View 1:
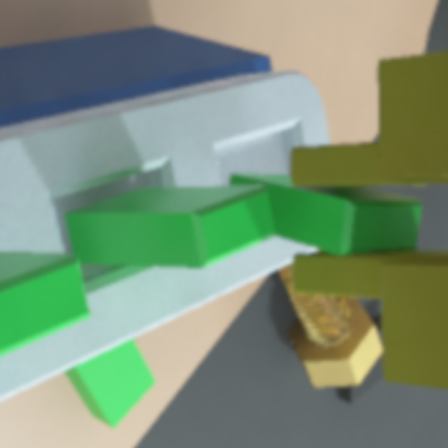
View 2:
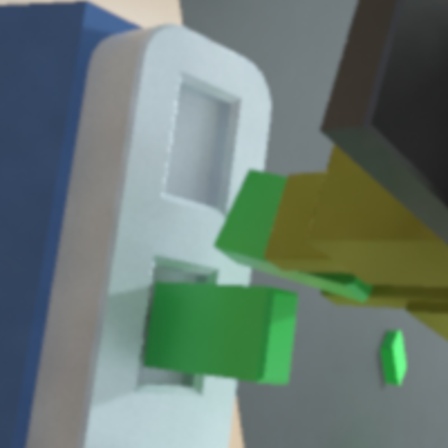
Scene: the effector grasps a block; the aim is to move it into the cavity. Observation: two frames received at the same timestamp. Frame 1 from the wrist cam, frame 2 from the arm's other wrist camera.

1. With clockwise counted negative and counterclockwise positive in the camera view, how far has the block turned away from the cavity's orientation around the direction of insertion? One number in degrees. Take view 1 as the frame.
-14°

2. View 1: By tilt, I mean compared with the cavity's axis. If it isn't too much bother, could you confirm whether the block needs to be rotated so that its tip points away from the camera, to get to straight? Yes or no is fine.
No

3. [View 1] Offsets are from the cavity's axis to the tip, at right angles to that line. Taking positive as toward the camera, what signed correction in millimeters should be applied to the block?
-13.2 mm

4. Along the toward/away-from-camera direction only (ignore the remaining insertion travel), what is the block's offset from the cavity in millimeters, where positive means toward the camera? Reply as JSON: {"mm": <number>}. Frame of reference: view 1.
{"mm": 13.2}

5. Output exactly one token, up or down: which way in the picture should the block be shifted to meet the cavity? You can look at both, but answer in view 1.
up

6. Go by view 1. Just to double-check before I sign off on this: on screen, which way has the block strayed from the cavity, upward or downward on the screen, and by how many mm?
Downward, 4.0 mm

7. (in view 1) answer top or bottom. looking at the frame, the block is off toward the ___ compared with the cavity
bottom

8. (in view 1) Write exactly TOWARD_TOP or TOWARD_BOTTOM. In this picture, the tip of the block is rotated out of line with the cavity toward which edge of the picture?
TOWARD_TOP

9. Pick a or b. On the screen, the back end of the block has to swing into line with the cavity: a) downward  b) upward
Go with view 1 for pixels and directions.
b

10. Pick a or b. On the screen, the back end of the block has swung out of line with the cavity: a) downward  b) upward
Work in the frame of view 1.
a
